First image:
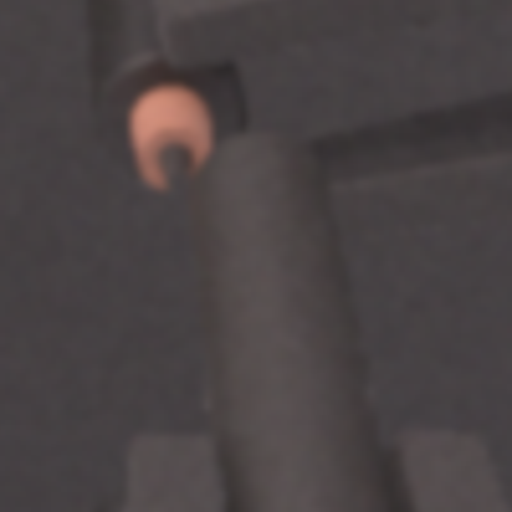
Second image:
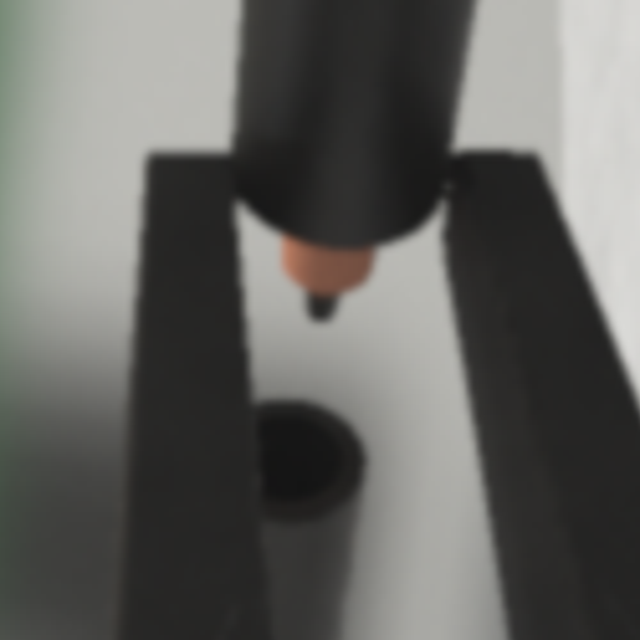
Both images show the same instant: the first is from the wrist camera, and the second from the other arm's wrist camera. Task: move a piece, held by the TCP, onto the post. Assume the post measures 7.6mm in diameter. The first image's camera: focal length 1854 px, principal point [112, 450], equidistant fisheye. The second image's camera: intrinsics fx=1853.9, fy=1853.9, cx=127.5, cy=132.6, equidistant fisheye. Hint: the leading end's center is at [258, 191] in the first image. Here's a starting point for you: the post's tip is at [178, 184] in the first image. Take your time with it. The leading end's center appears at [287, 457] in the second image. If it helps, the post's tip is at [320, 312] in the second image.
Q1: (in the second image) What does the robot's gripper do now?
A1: Move the piece 1.1 mm right and 7.3 mm farther from the camera. Then slide it straight on.
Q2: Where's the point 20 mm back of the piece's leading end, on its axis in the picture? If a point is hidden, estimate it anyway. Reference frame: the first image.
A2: [277, 315]
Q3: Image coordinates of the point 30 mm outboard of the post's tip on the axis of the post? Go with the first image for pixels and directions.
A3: [201, 357]
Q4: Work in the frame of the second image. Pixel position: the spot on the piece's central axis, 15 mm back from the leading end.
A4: [277, 569]
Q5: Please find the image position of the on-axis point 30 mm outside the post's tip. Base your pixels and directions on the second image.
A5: [289, 550]
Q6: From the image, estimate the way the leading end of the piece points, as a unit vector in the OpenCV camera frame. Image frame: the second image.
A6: [-0.01, -0.74, -0.67]
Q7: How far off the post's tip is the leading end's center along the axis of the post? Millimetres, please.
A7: 8.6 mm
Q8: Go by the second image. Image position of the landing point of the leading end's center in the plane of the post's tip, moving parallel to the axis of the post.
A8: [297, 381]
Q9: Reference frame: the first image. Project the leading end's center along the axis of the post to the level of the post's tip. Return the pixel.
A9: [249, 149]
